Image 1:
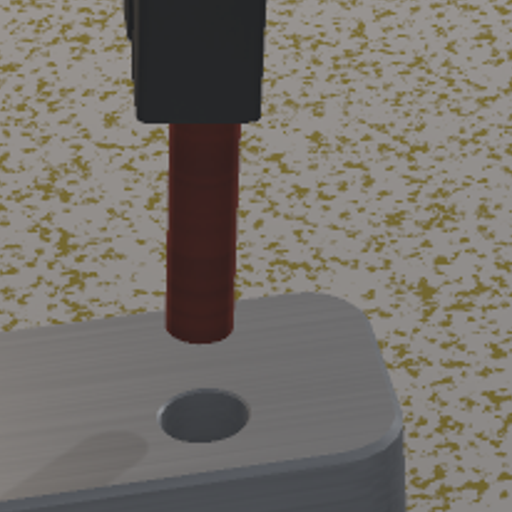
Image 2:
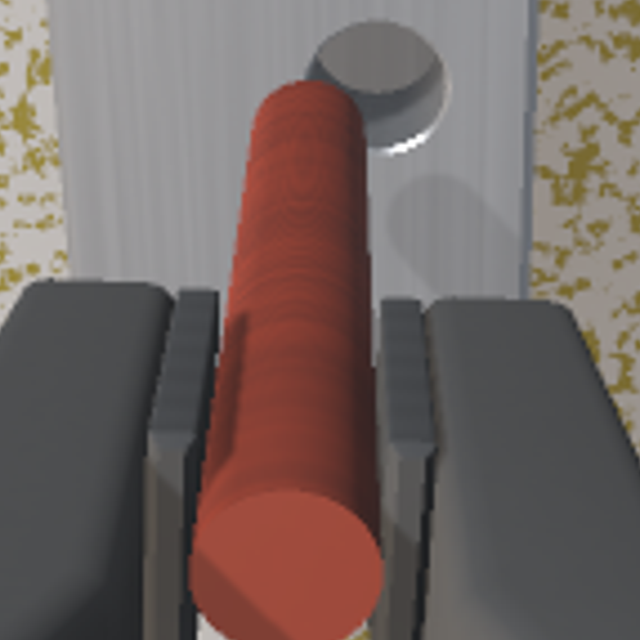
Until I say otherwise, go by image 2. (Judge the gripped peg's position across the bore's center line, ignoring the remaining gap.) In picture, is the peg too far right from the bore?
No

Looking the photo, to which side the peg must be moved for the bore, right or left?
Right

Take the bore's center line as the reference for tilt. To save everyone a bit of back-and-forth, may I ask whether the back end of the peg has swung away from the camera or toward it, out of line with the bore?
Toward

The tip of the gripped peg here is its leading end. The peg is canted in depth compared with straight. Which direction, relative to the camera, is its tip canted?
Away from the camera
